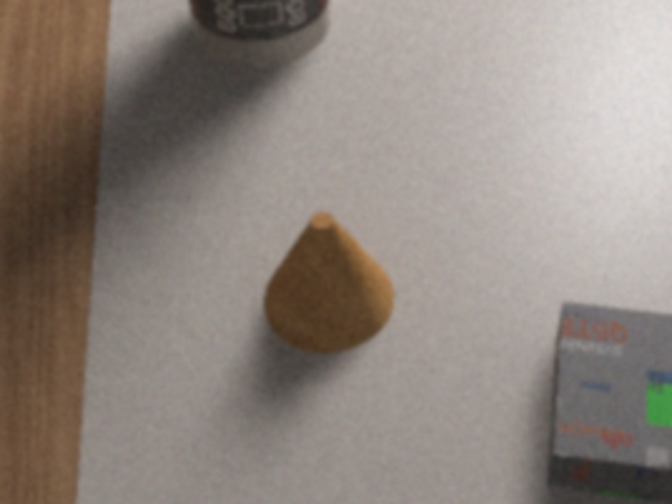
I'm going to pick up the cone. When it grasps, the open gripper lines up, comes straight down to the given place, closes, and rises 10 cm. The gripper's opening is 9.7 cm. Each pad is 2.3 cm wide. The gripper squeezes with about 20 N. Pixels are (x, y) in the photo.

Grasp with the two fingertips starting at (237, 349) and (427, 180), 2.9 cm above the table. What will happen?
It's held firmly, and lifts cleanly.
